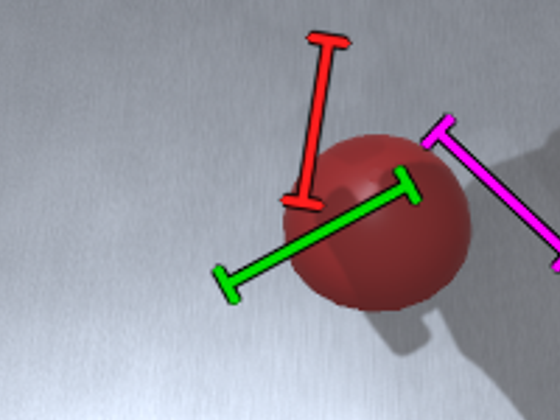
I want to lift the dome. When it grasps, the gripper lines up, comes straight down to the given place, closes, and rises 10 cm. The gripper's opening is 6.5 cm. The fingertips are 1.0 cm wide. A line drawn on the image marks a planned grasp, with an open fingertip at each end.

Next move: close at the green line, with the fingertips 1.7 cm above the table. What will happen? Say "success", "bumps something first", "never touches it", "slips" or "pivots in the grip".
bumps something first
